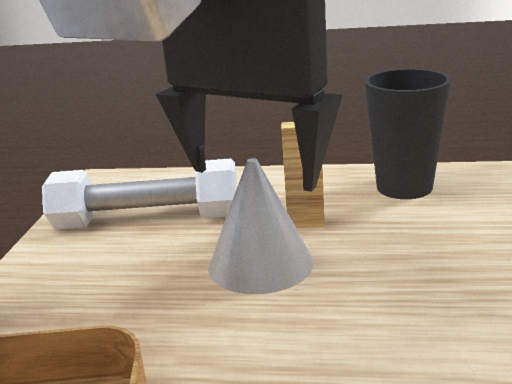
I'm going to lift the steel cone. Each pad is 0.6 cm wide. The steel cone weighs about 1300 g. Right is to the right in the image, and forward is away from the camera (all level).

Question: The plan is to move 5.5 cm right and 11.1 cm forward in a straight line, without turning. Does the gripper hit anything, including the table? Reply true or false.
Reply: false
